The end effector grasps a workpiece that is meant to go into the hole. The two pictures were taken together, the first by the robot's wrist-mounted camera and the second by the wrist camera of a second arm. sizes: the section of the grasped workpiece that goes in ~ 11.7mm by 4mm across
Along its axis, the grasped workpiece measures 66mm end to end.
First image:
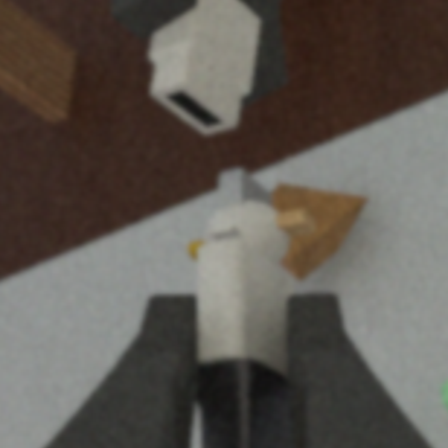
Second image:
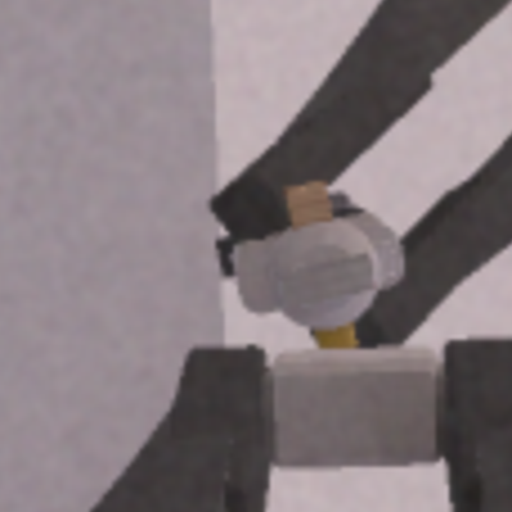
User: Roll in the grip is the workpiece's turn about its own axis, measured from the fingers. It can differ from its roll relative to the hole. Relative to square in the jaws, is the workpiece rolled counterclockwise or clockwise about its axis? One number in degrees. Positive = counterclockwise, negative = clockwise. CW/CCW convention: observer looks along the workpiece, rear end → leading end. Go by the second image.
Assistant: +27
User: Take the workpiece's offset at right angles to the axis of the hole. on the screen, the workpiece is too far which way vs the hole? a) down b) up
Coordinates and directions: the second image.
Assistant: b
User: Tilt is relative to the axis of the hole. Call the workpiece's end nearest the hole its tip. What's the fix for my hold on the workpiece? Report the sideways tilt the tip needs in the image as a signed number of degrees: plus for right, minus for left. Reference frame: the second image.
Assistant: -6°
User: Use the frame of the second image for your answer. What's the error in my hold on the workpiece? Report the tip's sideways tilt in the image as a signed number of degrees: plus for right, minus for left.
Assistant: 6°
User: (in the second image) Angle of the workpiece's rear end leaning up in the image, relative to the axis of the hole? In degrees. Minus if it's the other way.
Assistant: +5
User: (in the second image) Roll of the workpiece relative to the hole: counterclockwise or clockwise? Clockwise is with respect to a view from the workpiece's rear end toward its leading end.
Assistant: Clockwise
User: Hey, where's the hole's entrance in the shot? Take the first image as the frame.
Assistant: [194, 109]
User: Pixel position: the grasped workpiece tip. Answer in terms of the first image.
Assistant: [246, 183]
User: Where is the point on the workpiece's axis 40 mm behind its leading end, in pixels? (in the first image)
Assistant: [247, 410]
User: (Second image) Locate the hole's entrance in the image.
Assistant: [357, 390]
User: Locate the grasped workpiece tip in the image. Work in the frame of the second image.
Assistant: [328, 283]
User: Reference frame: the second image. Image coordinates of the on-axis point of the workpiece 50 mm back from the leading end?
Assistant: [304, 243]
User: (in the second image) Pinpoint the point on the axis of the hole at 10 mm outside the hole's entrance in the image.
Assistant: [358, 382]
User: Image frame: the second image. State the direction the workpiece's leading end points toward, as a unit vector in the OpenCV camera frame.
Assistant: [0.12, 0.19, -0.97]
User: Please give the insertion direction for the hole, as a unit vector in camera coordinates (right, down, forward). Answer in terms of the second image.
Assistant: [0.02, 0.11, -0.99]
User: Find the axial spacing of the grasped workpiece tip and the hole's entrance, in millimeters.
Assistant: 15.8 mm
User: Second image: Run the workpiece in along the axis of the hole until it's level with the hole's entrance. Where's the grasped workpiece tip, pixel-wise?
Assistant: [324, 288]
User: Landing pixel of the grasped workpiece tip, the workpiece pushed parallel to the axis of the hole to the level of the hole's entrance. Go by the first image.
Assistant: [257, 103]
